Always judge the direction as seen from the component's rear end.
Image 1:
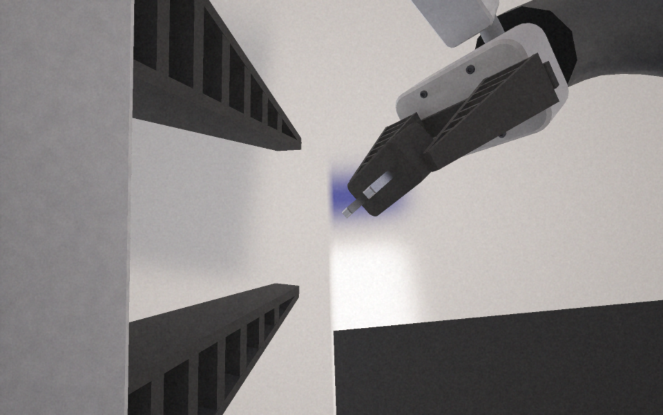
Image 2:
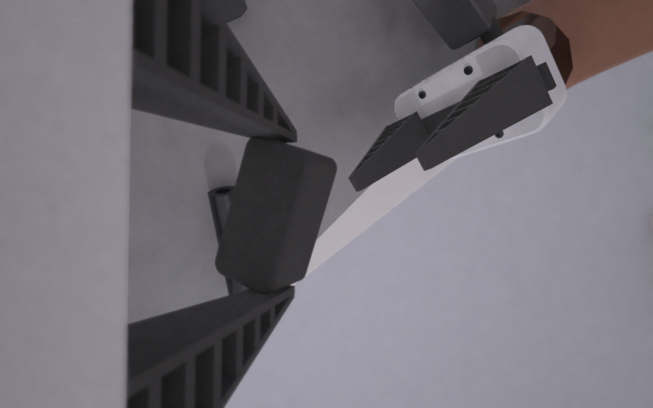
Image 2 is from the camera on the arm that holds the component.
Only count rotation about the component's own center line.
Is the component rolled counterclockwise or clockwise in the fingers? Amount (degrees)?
Clockwise, 17 degrees
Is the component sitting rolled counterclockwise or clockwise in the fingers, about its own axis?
Clockwise
